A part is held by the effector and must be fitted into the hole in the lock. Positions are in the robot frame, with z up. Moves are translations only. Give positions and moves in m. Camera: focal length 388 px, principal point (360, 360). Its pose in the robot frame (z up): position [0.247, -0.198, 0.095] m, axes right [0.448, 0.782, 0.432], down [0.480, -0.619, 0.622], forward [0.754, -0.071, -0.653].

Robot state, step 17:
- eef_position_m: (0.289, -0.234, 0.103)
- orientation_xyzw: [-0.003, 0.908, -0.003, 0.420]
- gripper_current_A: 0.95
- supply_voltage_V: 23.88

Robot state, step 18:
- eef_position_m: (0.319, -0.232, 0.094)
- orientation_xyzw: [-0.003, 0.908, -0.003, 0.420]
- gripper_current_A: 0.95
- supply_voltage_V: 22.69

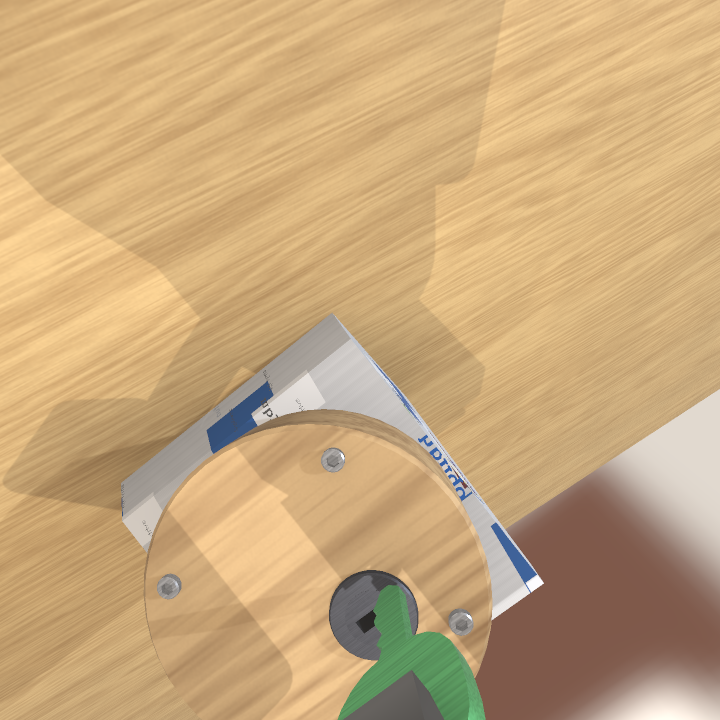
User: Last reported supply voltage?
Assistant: 22.69 V
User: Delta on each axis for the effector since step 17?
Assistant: (0.030, 0.002, -0.009)
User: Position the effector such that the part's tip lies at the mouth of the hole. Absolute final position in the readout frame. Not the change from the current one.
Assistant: (0.322, -0.239, 0.096)
